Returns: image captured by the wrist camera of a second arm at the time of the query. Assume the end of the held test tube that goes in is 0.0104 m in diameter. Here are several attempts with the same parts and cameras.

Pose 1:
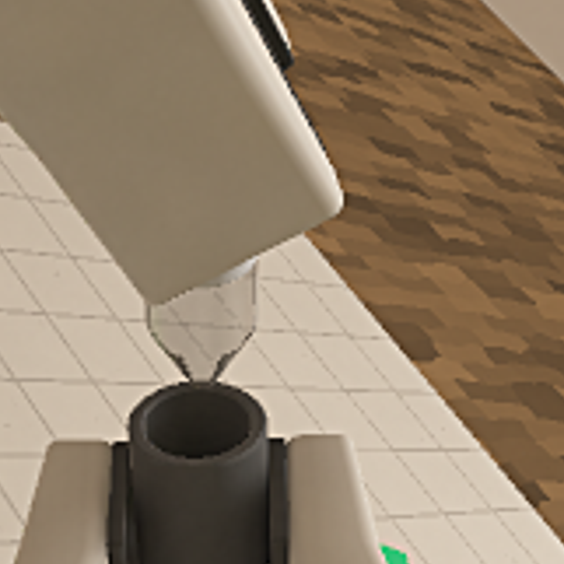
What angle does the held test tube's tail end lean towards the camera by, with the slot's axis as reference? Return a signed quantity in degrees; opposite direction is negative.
+14
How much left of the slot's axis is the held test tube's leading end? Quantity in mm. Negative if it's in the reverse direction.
-0.8
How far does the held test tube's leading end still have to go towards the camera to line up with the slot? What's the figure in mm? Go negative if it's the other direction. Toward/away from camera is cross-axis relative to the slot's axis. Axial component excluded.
-4.2
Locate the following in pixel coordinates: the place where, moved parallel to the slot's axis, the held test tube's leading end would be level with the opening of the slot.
(205, 447)

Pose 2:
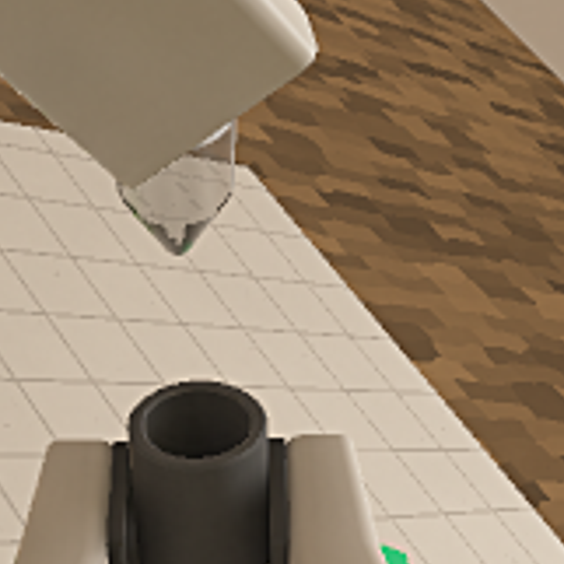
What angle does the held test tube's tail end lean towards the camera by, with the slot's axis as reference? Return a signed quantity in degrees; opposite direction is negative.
+20
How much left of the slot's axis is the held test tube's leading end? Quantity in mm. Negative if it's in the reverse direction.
+0.9
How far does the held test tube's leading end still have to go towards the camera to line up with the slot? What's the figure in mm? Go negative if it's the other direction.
-2.3
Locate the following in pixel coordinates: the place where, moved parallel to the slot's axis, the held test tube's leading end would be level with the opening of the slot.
(189, 436)

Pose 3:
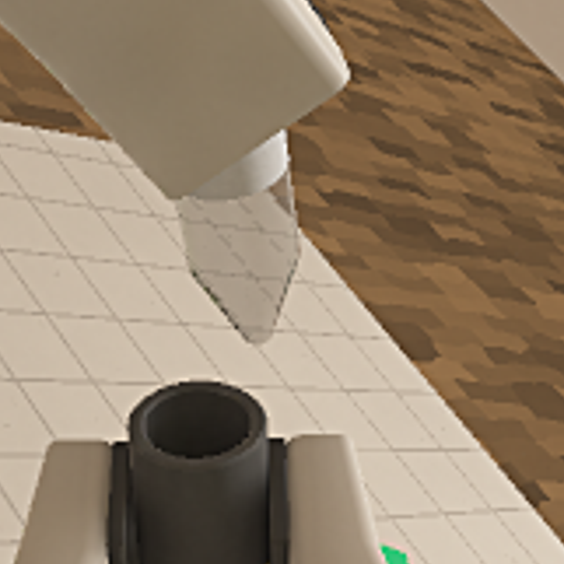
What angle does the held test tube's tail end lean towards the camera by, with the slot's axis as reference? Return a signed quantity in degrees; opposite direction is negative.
+2
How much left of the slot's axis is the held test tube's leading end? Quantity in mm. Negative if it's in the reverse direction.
-6.3
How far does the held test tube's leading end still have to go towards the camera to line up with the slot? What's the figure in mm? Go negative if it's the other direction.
-4.4
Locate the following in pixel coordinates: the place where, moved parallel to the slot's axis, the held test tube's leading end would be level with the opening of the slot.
(260, 446)
